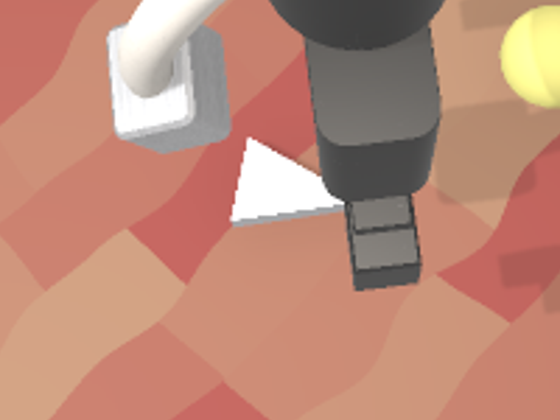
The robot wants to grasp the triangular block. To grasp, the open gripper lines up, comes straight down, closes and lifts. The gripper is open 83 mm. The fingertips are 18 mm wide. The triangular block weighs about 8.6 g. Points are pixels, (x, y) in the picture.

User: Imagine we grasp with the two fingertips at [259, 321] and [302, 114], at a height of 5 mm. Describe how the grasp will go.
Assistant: It's held firmly, and lifts cleanly.
